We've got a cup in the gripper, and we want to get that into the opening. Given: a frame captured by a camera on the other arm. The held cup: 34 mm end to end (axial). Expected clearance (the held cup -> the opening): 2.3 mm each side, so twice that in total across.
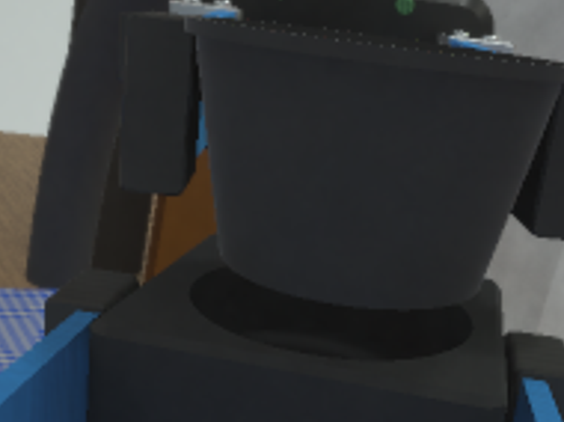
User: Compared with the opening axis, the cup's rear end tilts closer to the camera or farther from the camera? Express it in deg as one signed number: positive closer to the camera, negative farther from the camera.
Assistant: 0

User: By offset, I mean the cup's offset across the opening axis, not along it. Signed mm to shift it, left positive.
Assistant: 2.0 mm

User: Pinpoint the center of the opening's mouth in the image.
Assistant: (331, 302)

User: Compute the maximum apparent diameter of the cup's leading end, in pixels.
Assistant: 261 px

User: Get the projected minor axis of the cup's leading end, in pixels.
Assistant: 74 px

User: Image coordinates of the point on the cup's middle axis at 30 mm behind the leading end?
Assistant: (377, 66)

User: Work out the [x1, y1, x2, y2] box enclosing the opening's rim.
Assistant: [189, 260, 471, 360]

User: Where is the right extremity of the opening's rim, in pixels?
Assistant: (472, 322)

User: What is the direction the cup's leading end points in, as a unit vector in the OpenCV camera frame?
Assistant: [-0.12, 0.95, 0.30]

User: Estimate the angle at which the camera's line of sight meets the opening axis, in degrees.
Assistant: 71 deg

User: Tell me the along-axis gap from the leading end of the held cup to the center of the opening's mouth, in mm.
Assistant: 7.1 mm

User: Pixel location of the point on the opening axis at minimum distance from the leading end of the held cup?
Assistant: (337, 260)

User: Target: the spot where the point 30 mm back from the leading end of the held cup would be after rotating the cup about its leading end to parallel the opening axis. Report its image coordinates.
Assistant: (377, 66)
